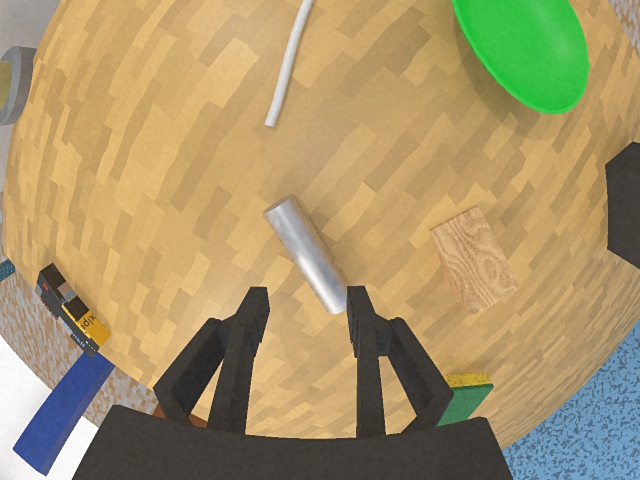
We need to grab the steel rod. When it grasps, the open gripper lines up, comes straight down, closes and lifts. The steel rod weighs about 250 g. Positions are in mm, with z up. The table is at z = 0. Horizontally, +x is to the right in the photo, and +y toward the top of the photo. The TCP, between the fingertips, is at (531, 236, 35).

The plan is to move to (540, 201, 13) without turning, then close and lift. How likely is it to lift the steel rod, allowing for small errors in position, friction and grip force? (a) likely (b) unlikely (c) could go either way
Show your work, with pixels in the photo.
Open fingertips: (290, 322) and (354, 321)
Their height above the table: 13 mm
Way in: clear.
Between the pads: nothing. They close 2 mm to the side of it.
Answer: b
